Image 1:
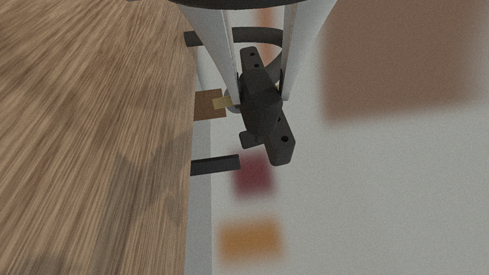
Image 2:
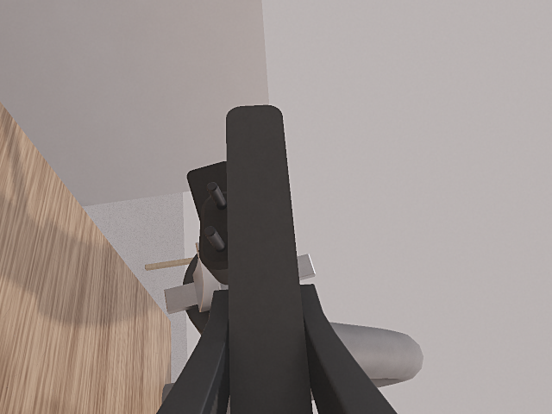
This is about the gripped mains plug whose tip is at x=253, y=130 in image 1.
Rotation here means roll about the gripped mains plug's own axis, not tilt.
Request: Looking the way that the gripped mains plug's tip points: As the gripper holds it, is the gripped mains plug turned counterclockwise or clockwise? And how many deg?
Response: 14° counterclockwise
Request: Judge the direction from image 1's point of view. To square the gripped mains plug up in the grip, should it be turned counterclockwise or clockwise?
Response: Clockwise
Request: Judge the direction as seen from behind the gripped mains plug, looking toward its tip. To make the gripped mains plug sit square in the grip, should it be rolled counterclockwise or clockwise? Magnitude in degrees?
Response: 14° clockwise
